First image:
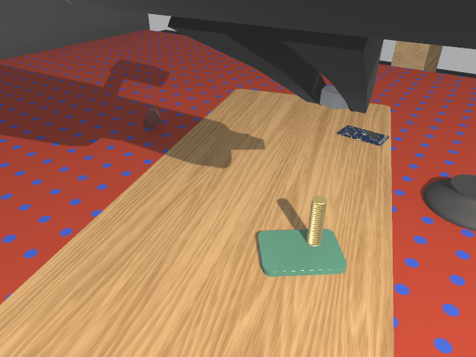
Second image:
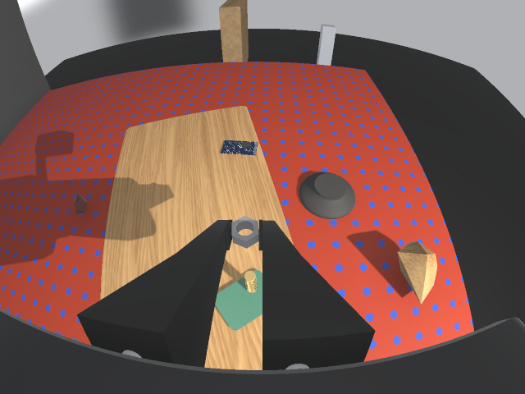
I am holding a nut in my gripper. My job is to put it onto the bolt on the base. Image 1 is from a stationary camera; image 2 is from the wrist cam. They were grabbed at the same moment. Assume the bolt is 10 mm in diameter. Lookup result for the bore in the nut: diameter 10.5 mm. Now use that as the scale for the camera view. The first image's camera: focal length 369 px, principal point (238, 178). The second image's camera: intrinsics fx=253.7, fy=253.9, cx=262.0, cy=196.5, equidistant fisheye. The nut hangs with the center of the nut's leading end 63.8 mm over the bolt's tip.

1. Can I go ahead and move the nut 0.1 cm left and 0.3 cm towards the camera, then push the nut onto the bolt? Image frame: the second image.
No. Tilt the nut's rear end 3.6° towards the camera, pivoting on its lower end. Then make that move, and push it straight on.
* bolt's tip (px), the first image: (319, 199)
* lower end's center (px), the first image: (335, 104)
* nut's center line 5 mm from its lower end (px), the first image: (336, 95)
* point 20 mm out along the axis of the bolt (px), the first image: (323, 173)
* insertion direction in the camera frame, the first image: [0.00, 0.85, 0.53]
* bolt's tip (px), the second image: (250, 275)
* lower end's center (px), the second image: (245, 235)
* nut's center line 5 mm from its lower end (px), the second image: (245, 231)
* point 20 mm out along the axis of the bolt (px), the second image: (248, 267)
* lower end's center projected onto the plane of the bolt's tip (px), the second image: (250, 271)
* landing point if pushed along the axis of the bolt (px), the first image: (321, 197)

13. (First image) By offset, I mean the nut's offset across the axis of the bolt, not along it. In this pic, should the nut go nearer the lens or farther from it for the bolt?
Nearer

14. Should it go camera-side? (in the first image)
Yes.
